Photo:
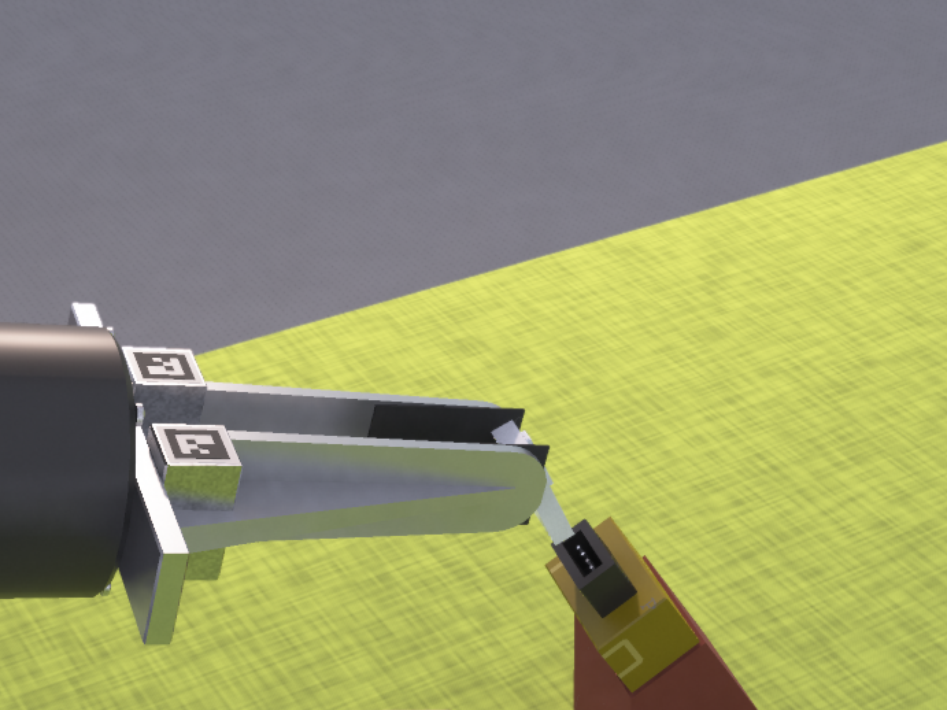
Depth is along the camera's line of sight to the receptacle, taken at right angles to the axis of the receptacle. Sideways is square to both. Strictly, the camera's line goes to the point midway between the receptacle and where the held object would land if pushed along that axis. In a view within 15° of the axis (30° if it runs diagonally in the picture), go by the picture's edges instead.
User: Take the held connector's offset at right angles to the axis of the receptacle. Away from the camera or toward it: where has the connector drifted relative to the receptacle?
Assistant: Away from it

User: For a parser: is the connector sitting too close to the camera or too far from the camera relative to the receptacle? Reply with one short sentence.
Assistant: It is too far from the camera.

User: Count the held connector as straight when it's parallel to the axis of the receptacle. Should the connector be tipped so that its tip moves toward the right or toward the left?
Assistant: Its tip should move toward the right.

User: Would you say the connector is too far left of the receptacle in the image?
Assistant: Yes

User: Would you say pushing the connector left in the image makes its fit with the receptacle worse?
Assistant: Yes
